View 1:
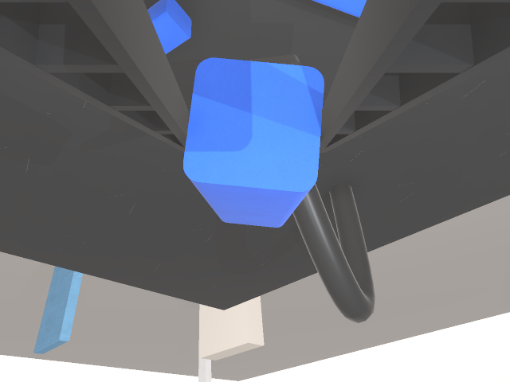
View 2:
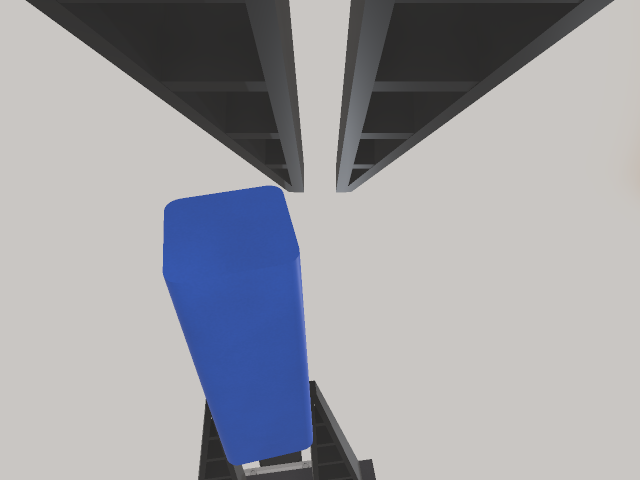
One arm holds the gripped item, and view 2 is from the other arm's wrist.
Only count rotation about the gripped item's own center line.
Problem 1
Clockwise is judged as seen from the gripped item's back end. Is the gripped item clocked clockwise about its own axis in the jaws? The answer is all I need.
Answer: yes
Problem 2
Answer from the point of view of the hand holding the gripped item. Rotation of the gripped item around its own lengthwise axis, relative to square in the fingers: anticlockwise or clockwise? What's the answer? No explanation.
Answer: clockwise
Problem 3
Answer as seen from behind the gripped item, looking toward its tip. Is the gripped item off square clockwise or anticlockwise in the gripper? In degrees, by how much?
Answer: clockwise, 6°
